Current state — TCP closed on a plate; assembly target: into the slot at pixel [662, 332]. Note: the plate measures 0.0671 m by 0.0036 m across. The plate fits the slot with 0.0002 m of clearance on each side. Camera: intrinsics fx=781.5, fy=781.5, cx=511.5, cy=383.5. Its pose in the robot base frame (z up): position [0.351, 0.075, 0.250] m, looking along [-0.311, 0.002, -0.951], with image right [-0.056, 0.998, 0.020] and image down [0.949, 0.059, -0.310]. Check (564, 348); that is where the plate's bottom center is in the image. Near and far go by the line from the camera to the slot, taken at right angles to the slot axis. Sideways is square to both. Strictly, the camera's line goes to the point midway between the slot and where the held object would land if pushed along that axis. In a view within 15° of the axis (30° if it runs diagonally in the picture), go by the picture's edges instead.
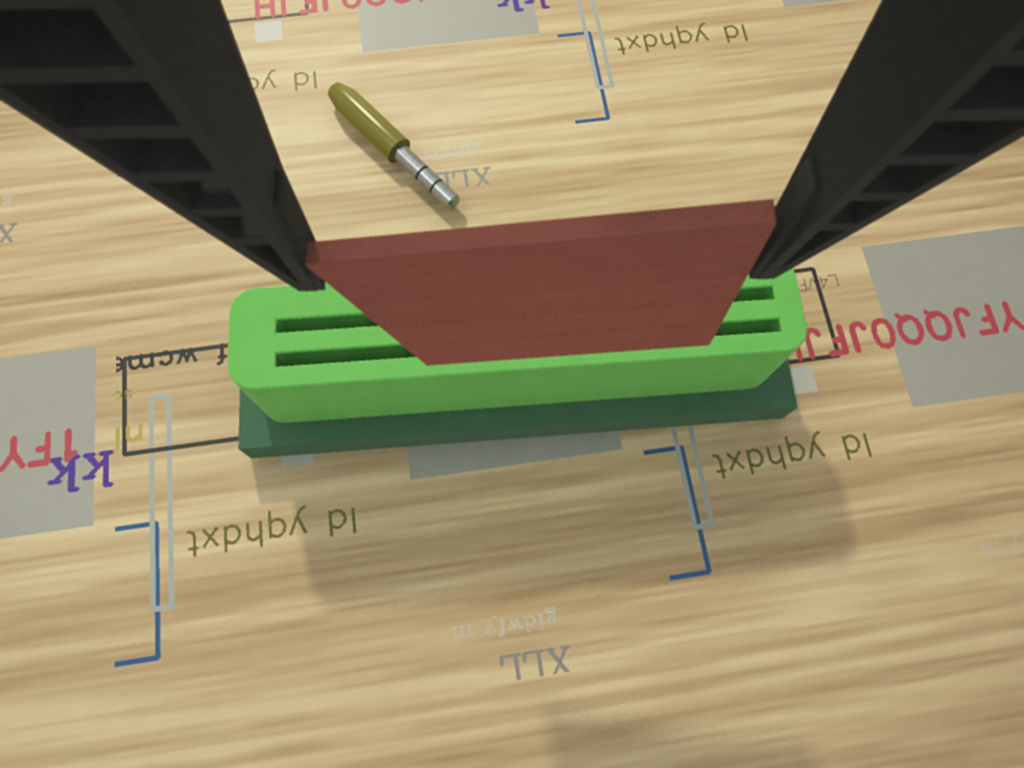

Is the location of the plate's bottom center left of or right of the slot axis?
left
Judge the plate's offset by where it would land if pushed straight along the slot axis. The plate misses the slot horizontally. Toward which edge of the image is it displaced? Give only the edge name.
left
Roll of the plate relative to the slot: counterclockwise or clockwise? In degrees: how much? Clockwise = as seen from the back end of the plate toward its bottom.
clockwise, 2°
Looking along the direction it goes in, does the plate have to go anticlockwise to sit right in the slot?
Yes
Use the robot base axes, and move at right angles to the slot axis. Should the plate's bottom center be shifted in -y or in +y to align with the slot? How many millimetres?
+y, 29.2 mm
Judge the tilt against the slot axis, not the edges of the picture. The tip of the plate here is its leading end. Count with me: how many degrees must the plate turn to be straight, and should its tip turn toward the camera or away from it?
11 degrees, toward the camera.
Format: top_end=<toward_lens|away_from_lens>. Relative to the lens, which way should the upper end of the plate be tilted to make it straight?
top_end=away_from_lens
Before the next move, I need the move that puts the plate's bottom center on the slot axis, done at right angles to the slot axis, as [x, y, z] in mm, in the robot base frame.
[-17.4, 29.2, 0.0]
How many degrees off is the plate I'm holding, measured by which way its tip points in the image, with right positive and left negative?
5°
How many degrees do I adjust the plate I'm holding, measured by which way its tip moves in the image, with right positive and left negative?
-5°
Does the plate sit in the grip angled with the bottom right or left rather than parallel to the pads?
right
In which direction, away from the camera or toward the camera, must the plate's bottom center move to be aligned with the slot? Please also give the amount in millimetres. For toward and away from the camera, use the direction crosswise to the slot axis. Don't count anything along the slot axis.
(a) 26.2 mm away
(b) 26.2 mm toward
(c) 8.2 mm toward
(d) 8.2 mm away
a
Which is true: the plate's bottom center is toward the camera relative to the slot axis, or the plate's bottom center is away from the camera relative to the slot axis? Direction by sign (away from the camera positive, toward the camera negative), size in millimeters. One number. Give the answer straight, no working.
-26.2
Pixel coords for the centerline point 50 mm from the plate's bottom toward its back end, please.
(547, 287)
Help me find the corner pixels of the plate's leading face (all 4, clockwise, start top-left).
(426, 351), (708, 330), (709, 345), (427, 366)
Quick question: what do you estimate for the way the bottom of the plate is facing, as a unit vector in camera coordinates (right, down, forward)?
[0.13, 0.17, 0.98]
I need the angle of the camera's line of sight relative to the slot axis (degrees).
25°
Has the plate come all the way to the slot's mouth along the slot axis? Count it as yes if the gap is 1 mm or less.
no
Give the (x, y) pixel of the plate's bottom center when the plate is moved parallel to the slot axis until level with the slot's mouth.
(556, 385)
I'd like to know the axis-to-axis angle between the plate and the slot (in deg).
12°
